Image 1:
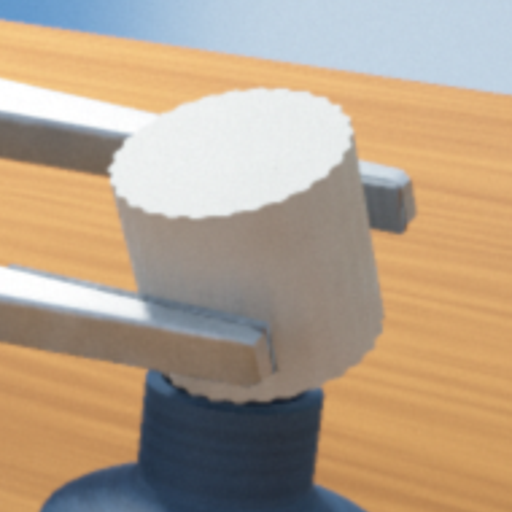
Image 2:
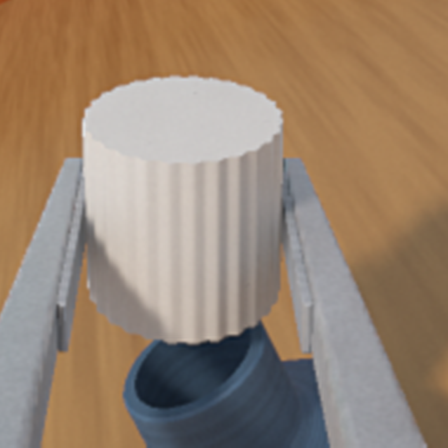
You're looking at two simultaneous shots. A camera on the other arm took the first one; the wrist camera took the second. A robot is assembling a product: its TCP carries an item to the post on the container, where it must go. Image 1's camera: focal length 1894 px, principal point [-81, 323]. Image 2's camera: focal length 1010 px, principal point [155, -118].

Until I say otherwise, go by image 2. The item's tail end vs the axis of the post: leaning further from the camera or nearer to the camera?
nearer
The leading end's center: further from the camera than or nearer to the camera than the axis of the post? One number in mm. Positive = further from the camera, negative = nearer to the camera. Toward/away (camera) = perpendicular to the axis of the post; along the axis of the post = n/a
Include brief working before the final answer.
Image 2: leading end at [183, 280], post at [192, 358]
Image 1: leading end at [267, 330], post at [234, 381]
Let g be the gap along the axis, d the offset away from image 2's camera, and s the offset to the right in image 2
s ≈ 4.5 mm
In image 2 it looks 10.9 mm out along the axis: 0.86 g + 0.51 d - 0.01 s = 10.9
In image 1 it looks 3.7 mm across the axis (right is positive): 0.96 d - 0.28 s = 3.7
Solving: g = 9.7 mm, d = 5.2 mm
Answer: 5.2
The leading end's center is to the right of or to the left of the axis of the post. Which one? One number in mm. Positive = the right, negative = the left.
4.5
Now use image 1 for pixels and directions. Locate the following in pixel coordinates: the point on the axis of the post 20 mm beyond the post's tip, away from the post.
[249, 246]
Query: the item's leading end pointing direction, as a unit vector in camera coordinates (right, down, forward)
[0.27, 0.80, 0.53]
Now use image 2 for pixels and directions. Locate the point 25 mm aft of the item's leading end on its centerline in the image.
[182, 141]
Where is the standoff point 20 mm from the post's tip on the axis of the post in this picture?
[138, 254]
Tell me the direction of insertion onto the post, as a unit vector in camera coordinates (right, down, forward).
[0.43, 0.89, 0.13]
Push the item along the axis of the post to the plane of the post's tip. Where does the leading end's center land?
[208, 329]
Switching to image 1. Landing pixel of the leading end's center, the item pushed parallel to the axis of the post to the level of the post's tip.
[259, 396]
